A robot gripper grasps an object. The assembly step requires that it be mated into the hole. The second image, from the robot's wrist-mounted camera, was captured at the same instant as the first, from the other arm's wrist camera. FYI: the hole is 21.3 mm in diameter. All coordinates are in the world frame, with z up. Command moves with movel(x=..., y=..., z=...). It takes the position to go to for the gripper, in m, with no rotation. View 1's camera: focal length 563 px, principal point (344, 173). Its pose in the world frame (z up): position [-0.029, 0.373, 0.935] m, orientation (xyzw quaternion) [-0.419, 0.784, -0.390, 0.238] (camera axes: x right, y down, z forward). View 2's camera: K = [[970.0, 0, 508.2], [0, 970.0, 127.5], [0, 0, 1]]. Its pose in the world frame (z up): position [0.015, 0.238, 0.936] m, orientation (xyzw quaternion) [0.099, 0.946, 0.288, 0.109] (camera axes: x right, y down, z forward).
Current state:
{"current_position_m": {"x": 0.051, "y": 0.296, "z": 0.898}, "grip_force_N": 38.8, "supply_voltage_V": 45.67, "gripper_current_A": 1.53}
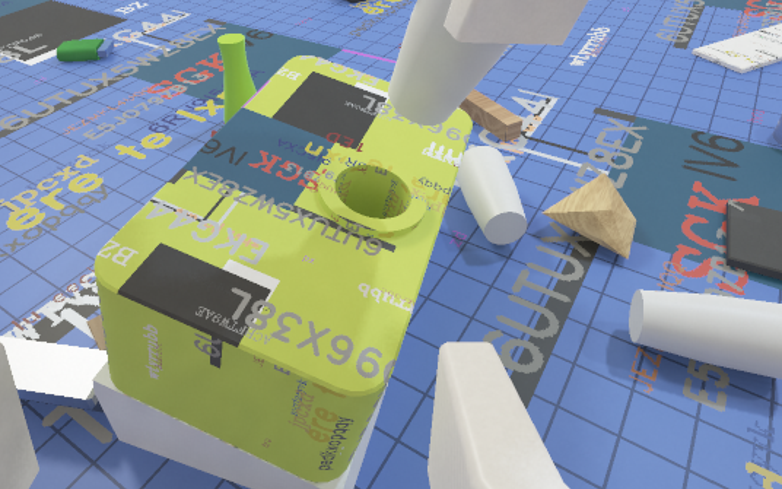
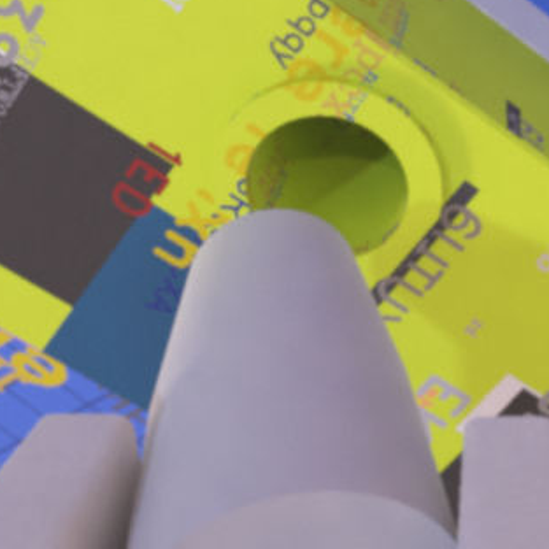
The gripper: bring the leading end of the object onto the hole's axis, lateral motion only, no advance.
movel(x=0.052, y=0.301, z=0.899)
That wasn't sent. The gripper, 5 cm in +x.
movel(x=0.101, y=0.296, z=0.898)
